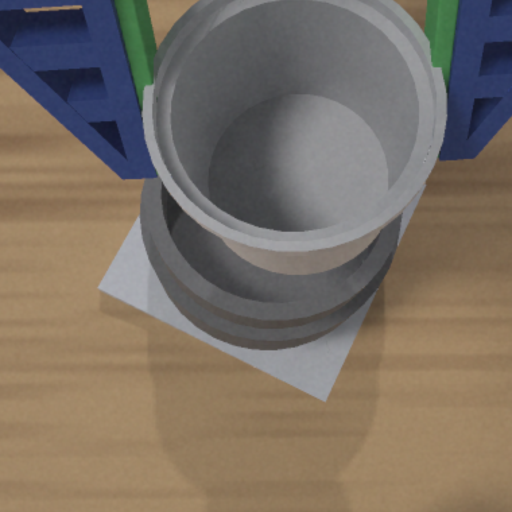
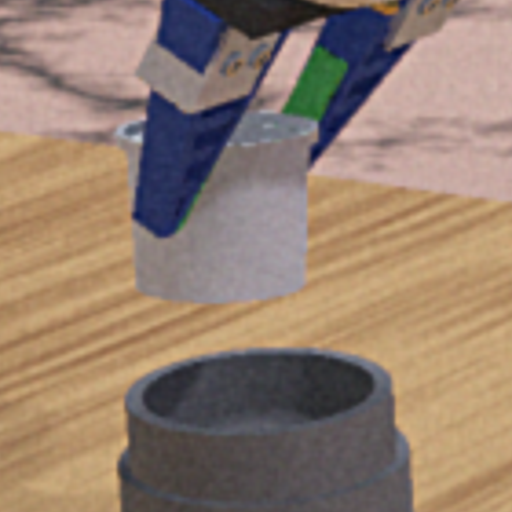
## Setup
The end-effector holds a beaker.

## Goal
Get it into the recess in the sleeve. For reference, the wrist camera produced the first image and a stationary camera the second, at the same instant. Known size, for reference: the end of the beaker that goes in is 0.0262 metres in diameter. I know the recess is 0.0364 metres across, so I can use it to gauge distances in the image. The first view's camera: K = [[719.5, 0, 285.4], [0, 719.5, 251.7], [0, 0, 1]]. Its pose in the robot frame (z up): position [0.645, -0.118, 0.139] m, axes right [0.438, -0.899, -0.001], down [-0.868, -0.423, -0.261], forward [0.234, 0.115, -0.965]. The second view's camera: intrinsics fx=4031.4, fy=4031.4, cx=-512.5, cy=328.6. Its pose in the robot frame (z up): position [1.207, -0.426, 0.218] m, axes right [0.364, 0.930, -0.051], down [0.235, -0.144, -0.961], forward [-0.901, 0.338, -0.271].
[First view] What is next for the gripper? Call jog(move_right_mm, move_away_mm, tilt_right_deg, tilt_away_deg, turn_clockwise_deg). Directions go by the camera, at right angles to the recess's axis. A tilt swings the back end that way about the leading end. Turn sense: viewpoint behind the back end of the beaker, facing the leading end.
jog(-2.9, 3.6, 6, 2, 0)

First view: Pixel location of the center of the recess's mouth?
[275, 190]

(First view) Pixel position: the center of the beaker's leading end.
[298, 180]

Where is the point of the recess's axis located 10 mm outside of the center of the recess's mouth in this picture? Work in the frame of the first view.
[279, 169]

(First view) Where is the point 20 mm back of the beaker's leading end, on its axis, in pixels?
[294, 122]

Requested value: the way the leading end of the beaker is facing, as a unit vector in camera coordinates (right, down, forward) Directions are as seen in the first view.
[0.03, 0.22, 0.98]

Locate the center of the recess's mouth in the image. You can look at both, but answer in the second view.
[257, 389]

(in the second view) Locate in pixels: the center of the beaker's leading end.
[220, 284]

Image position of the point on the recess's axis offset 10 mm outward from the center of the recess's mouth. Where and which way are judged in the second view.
[253, 329]

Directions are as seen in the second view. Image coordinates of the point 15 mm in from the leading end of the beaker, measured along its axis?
[218, 190]

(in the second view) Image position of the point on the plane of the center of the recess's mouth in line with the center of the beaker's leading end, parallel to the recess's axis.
[228, 390]

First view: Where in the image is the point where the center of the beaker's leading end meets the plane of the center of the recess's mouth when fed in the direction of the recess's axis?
[288, 215]

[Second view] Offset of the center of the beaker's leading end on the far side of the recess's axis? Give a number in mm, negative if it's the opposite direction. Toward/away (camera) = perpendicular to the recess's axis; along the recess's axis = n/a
0.6

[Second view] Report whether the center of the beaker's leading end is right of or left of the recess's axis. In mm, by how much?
left, 4.6 mm

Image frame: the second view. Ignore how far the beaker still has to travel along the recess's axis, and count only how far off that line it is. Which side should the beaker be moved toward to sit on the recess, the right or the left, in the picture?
right
